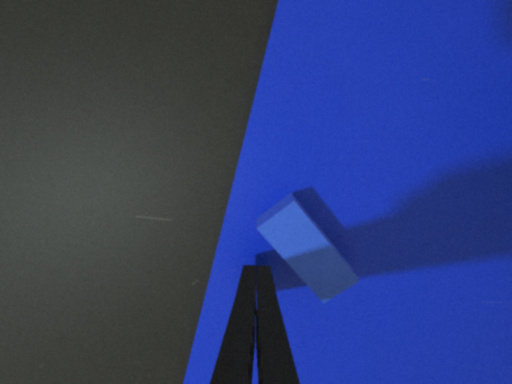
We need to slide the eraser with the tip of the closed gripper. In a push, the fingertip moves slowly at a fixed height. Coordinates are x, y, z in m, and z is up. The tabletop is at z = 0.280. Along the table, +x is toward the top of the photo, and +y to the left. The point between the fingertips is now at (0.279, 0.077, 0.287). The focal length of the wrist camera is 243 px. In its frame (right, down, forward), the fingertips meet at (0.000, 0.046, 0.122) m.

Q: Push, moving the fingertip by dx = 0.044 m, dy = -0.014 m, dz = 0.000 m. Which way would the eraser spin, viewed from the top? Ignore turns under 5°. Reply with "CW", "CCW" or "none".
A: CW
